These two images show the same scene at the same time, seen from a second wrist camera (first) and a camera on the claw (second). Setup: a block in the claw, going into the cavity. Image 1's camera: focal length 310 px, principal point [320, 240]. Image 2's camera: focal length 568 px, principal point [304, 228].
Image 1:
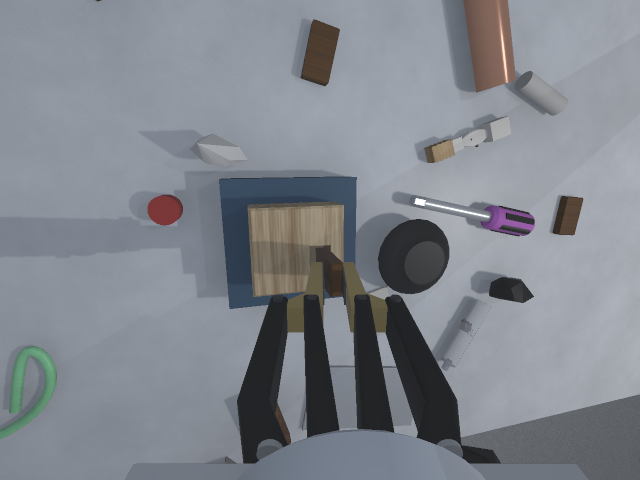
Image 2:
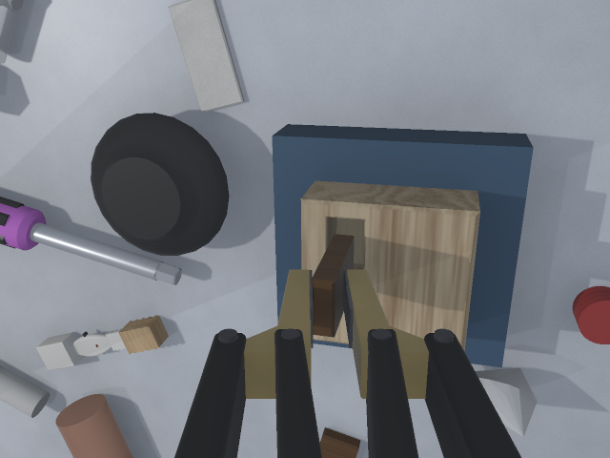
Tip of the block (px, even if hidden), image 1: [320, 261]
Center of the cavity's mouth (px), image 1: [320, 264]
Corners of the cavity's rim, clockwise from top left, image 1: [310, 246], [330, 245], [330, 282], [310, 283]
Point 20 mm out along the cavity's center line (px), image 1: [328, 274]
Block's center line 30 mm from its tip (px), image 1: [333, 275]
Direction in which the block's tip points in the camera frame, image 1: [-0.24, -0.22, 0.95]
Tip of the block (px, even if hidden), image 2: [344, 258]
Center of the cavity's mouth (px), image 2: [345, 252]
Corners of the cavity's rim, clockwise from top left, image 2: [327, 217], [364, 220], [362, 286], [326, 282]
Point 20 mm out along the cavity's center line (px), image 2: [334, 276]
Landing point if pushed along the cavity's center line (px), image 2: [344, 258]
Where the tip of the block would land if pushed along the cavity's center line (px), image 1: [320, 261]

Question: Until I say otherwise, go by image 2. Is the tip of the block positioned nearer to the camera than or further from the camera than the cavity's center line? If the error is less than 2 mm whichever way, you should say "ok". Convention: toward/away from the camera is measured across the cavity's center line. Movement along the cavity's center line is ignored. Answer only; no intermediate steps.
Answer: Further

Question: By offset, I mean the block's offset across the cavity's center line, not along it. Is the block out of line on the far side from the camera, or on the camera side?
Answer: On the far side from the camera, 2 mm.

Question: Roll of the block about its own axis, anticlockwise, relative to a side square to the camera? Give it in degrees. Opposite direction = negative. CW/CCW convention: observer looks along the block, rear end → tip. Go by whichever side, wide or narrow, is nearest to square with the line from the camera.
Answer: 20
